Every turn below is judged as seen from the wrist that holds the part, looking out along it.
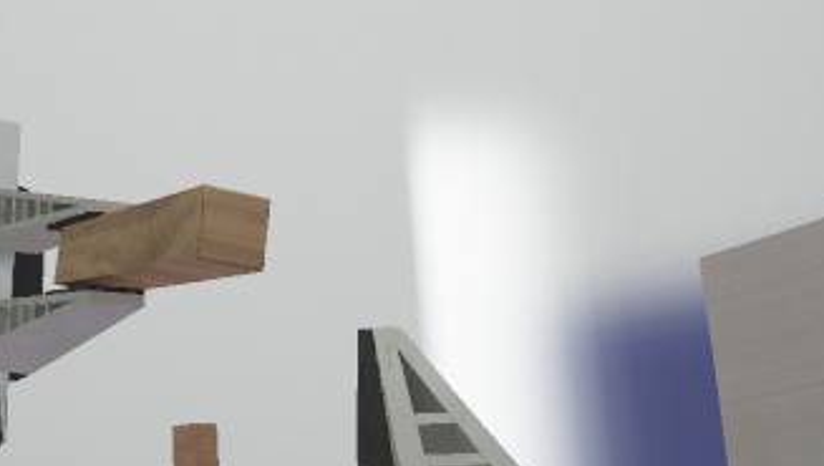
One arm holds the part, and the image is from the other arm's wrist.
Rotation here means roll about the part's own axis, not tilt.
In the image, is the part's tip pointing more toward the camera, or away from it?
Toward
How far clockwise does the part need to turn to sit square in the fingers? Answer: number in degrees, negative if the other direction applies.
6
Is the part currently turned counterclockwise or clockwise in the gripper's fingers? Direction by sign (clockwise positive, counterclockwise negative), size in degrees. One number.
-6
